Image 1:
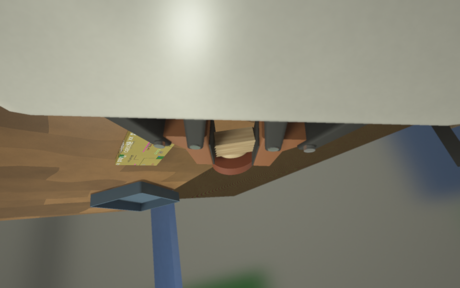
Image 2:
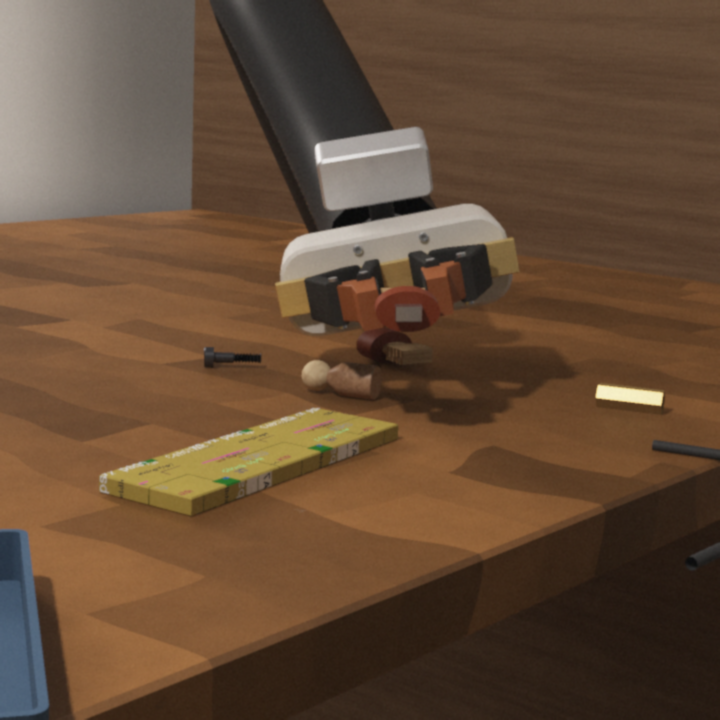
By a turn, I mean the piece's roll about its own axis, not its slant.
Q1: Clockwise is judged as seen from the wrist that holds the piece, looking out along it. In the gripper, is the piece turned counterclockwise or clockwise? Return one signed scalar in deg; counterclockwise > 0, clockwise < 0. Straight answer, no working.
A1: +11
